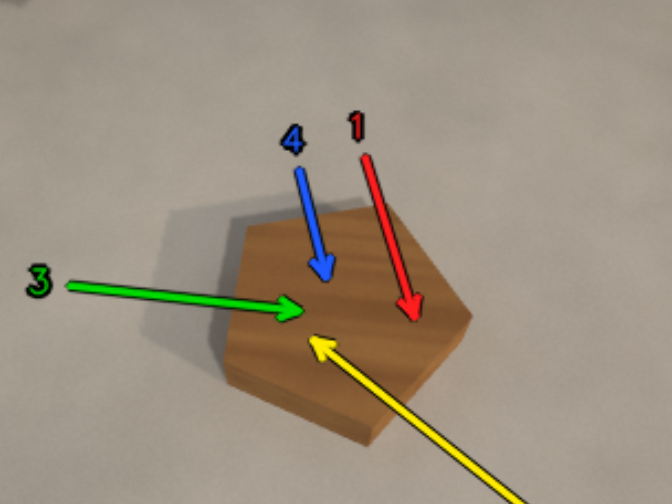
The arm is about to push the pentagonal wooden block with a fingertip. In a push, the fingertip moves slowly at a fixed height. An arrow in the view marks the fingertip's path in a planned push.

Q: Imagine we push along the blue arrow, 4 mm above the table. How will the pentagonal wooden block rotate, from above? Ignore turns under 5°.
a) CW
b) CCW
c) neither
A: c
